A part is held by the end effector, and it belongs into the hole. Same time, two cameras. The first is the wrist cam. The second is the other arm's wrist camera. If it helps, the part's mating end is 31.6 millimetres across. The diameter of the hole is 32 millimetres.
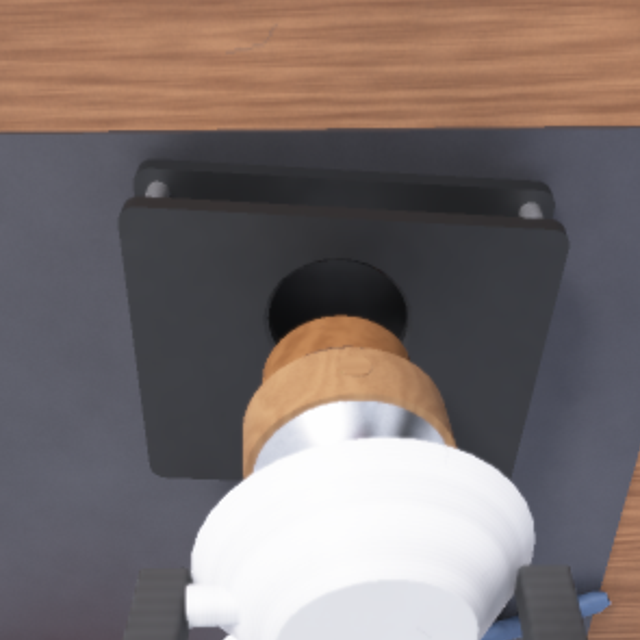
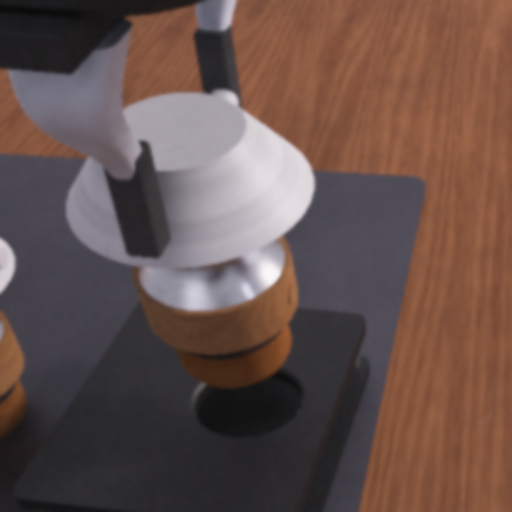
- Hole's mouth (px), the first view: x=338, y=324
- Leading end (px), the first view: x=337, y=375
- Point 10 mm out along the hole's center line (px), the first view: x=337, y=350
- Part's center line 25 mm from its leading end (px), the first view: x=348, y=454
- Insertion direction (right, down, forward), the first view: [-0.01, -0.68, 0.73]
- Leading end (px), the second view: x=236, y=349
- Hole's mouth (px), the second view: x=247, y=398
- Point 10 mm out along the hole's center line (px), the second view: x=242, y=373
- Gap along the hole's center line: 18.8 mm
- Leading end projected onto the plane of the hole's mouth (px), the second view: x=247, y=398
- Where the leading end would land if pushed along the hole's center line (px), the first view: x=337, y=324
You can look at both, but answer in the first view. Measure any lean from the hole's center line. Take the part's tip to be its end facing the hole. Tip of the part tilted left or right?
Left
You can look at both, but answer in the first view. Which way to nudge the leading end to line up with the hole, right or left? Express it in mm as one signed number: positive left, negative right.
-0.1
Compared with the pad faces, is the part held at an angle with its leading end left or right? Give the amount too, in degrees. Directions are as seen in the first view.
6° left
